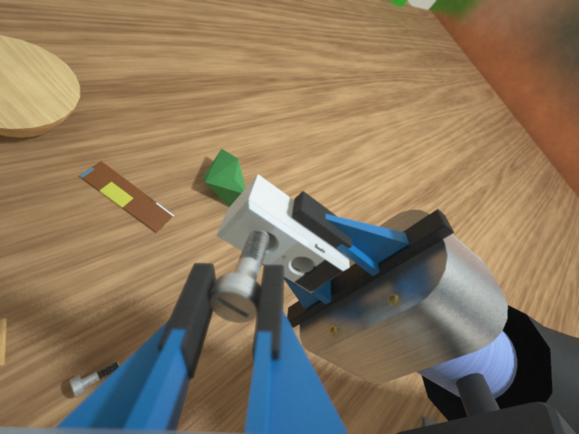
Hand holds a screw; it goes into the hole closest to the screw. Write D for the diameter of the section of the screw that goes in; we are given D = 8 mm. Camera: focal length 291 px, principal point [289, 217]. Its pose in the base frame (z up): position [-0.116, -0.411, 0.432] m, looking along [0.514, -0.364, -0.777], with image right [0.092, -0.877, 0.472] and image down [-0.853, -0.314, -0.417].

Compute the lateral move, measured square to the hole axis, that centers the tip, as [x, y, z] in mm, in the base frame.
[-1.5, -3.2, -2.8]
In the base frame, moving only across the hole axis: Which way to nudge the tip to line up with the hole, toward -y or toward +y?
-y
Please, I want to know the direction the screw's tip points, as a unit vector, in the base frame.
[0.91, -0.25, -0.33]
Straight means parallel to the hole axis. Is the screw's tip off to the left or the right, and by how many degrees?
The right, 4°
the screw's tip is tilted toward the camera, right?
no
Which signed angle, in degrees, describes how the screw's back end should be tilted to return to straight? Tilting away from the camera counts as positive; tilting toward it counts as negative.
+3°
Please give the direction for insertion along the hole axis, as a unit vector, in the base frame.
[0.94, -0.18, -0.30]
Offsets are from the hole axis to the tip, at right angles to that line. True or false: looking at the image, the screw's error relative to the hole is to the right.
False
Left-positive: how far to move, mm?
-2 mm
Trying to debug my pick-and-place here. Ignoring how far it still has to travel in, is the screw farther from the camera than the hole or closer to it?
Closer
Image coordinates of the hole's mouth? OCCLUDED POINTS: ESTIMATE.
[264, 242]
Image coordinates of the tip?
[259, 237]
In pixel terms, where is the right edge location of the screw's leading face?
[269, 240]
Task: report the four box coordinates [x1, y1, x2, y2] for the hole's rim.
[252, 233, 276, 251]
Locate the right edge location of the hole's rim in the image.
[276, 245]
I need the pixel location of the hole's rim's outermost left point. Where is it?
[252, 239]
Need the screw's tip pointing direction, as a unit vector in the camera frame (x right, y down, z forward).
[0.15, -0.56, 0.82]
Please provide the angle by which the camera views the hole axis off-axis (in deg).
44
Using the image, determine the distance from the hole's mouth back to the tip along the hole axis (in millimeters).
2
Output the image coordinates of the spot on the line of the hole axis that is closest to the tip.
[263, 245]
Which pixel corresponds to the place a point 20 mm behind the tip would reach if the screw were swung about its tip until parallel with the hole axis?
[248, 279]
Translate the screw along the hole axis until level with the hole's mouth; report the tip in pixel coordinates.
[260, 233]
